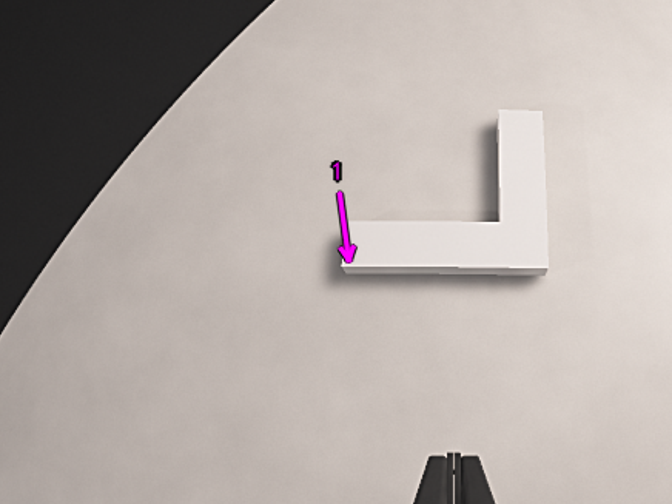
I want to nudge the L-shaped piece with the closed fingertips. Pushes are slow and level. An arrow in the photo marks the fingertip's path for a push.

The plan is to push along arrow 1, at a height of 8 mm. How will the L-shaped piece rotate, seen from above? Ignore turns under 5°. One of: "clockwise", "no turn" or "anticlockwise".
anticlockwise
